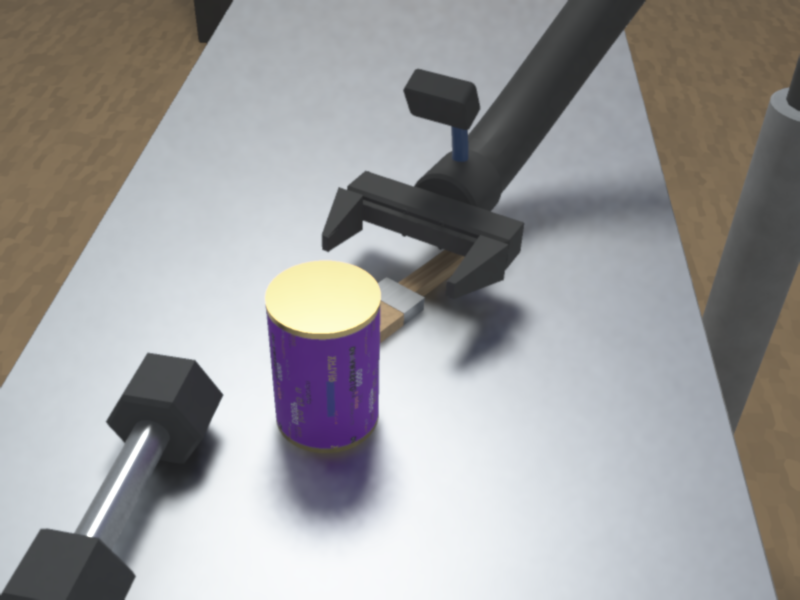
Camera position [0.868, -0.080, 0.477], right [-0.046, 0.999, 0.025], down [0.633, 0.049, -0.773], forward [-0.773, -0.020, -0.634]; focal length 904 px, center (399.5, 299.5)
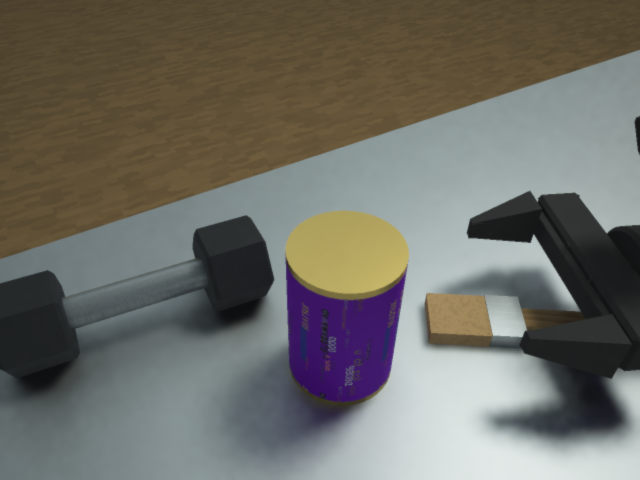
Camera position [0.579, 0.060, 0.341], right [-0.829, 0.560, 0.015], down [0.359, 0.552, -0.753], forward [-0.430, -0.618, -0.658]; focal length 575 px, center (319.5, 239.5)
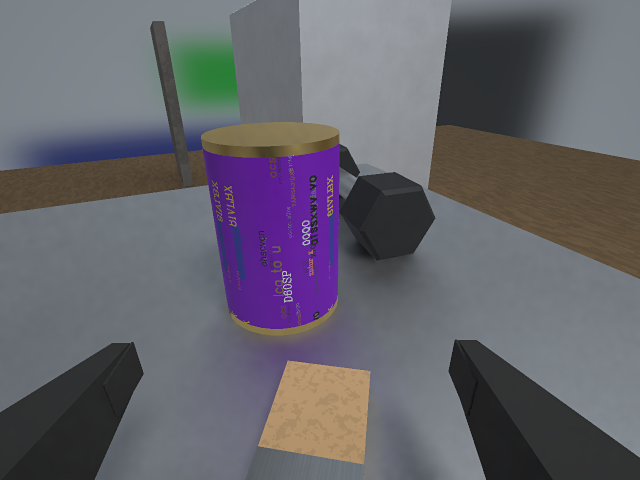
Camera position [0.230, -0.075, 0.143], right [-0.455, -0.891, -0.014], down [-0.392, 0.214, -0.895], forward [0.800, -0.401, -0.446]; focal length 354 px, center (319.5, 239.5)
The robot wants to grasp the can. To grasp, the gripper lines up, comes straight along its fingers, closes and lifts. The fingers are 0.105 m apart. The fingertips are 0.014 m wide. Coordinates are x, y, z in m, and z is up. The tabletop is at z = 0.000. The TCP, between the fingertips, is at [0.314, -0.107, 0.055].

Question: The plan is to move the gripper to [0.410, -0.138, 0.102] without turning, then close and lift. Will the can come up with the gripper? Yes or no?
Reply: Yes

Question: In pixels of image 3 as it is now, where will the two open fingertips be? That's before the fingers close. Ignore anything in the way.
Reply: [172, 151] and [371, 149]

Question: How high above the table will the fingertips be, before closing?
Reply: 0.102 m

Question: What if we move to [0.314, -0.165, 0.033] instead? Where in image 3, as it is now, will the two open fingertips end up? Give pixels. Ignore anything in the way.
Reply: [298, 349] and [543, 347]

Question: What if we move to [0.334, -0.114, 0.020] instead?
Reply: [174, 382] and [416, 380]

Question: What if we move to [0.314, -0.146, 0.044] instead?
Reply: [254, 343] and [521, 341]

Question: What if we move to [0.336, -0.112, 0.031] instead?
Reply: [164, 362] and [412, 360]

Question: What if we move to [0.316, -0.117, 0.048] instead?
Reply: [174, 359] and [466, 356]

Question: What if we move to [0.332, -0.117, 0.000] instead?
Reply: [190, 414] and [420, 412]

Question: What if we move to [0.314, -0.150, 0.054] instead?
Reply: [262, 321] and [534, 319]

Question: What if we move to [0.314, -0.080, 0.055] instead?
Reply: [44, 388] and [386, 385]
